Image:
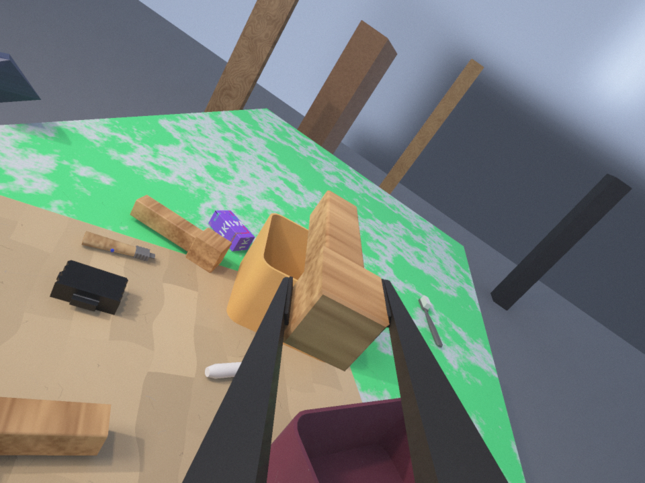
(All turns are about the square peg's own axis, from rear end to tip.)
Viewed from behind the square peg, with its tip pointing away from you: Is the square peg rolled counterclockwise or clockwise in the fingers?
clockwise
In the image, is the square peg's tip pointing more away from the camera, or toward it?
away
